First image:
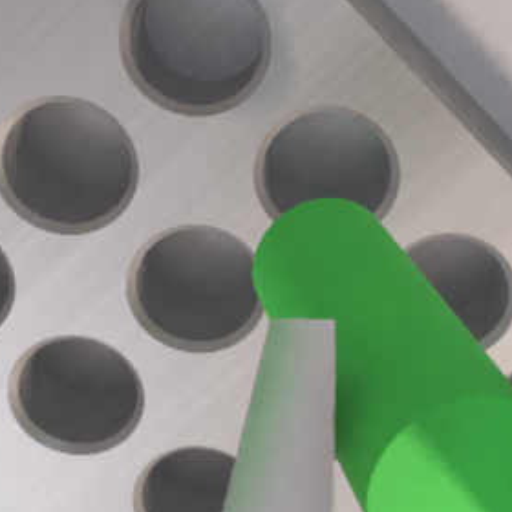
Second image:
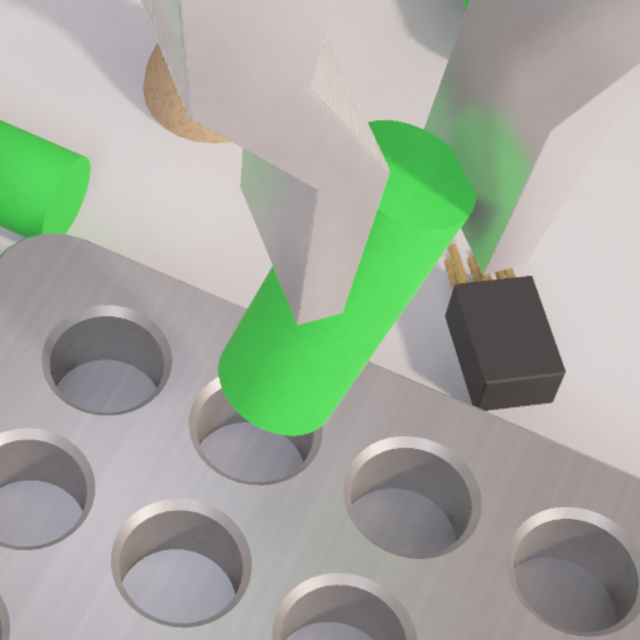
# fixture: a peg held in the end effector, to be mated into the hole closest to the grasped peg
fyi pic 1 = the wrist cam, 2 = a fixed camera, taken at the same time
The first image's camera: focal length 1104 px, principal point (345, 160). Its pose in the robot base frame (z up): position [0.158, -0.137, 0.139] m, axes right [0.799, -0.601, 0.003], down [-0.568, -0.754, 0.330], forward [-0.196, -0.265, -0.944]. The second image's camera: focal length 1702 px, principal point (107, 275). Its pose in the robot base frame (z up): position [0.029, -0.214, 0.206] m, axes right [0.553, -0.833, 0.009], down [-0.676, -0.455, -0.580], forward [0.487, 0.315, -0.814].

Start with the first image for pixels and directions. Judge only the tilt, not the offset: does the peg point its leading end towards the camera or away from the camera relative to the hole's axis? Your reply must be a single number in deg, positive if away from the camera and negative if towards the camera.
-1
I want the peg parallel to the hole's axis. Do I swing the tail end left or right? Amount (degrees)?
left, 17 deg
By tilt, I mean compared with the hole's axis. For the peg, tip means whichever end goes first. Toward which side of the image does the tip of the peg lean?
Left
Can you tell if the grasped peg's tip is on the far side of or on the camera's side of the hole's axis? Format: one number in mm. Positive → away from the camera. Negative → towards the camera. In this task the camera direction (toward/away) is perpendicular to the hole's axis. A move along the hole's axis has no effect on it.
3.7
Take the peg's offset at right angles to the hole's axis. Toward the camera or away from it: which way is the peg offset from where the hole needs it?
Away
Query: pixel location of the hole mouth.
(326, 175)
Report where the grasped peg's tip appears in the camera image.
(322, 264)
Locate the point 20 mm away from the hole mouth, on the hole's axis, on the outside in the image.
(324, 246)
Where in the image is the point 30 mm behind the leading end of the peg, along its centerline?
(427, 428)
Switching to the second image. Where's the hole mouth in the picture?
(255, 426)
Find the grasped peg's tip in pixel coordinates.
(276, 382)
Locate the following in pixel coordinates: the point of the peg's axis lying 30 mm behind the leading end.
(381, 218)
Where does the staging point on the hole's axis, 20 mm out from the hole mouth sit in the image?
(269, 338)
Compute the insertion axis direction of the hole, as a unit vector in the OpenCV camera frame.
[-0.01, 0.58, 0.81]
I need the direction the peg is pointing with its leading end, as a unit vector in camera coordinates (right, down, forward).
[-0.29, 0.61, 0.74]
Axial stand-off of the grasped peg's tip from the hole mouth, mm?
16.0 mm
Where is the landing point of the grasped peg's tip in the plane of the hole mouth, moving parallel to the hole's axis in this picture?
(265, 451)
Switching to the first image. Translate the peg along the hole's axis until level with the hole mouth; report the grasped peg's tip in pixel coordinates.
(324, 206)
